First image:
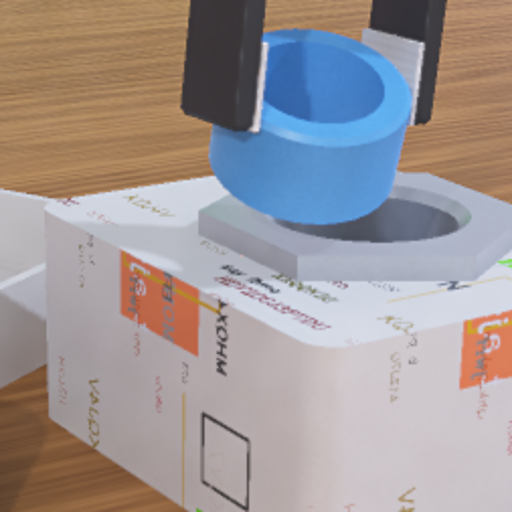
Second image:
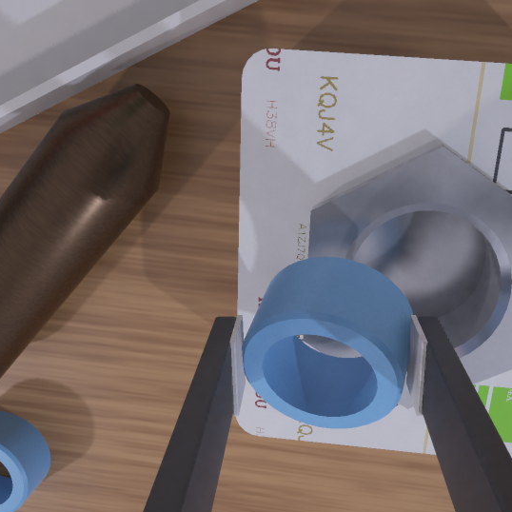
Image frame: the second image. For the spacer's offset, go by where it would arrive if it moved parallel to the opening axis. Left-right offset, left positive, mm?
18.9 mm
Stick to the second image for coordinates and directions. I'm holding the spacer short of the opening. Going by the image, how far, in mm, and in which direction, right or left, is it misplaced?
18.9 mm, left
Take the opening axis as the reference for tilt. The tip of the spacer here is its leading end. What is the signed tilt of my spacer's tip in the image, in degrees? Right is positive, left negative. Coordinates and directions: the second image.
10°
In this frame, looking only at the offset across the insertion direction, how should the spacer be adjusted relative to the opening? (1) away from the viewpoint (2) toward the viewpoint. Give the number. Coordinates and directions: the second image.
2
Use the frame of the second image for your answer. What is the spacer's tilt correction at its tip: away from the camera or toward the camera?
The tip needs 22° away from the camera.
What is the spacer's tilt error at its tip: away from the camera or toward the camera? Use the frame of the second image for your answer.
The tip is off by 22° toward the camera.
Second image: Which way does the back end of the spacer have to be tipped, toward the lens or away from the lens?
Toward the lens
